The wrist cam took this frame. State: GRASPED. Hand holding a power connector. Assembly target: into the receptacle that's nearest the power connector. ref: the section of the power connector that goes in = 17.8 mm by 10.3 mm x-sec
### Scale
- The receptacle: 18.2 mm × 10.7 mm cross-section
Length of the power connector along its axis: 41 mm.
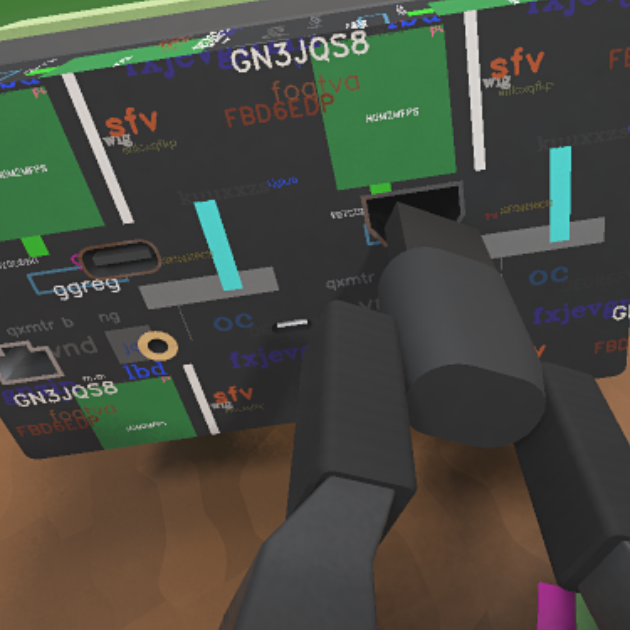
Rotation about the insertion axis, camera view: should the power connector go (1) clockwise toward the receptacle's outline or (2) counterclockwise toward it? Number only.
2
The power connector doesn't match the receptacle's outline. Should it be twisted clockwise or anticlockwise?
anticlockwise
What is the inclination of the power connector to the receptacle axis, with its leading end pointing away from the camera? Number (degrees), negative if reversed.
0
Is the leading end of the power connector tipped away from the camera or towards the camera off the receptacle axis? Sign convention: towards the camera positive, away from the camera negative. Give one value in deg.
0
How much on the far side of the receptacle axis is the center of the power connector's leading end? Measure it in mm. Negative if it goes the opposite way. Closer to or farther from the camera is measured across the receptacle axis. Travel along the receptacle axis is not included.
4.1
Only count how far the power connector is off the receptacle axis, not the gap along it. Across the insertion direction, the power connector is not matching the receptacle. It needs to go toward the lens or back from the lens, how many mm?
Toward the lens, 4.1 mm.
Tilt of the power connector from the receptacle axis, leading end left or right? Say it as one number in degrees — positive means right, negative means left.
-1
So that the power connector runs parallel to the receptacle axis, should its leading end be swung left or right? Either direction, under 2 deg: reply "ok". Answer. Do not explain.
ok
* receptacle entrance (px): (415, 215)
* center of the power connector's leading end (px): (427, 235)
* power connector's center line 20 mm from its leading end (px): (445, 301)
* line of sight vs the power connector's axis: 34 deg
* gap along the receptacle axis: 1.7 mm
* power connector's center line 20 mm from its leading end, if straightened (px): (443, 302)
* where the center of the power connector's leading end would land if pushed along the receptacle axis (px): (426, 231)
